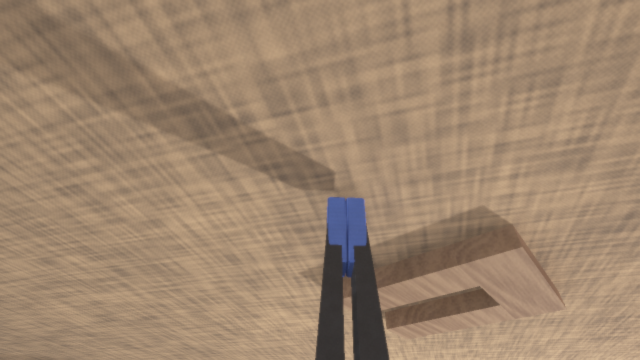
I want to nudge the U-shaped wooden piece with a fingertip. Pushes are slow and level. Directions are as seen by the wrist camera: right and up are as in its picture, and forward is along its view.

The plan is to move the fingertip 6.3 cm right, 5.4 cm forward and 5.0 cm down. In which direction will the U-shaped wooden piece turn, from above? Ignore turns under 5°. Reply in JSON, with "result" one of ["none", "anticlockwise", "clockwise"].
{"result": "none"}
